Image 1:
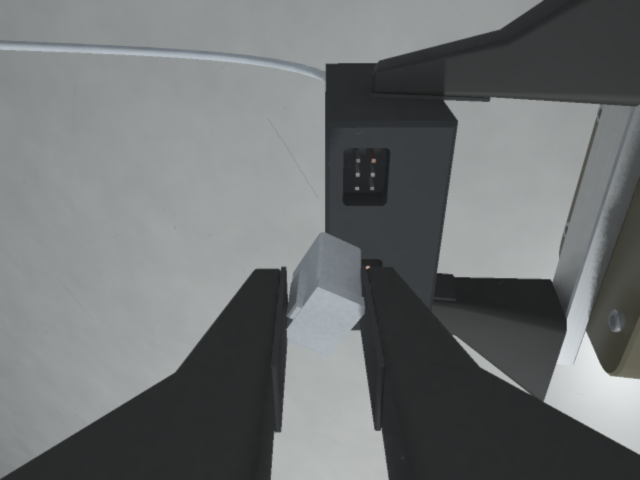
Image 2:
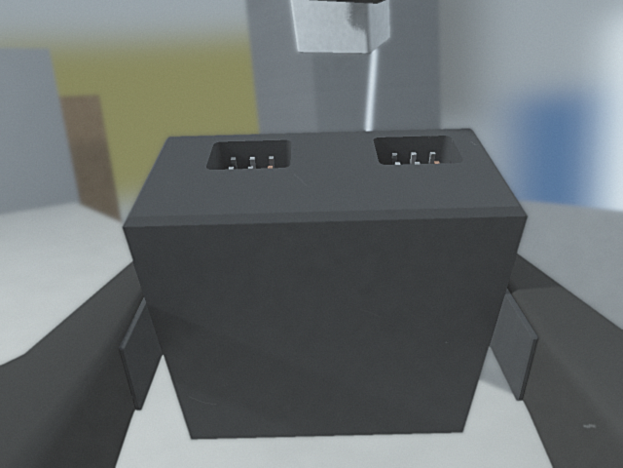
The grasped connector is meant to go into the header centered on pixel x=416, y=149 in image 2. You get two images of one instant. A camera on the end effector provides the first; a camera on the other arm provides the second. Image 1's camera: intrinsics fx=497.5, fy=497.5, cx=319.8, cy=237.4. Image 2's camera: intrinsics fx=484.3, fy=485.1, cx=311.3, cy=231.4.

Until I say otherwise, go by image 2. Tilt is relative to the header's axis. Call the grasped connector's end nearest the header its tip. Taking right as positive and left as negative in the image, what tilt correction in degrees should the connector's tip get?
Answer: -6°
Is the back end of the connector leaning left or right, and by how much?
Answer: Left, 6°
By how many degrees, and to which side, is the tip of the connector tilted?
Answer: 6° to the right
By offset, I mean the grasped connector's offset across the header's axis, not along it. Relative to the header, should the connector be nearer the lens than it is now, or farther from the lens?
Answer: Nearer
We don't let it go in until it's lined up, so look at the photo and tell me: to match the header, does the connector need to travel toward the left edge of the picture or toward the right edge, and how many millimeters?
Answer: Toward the right edge, 12 mm
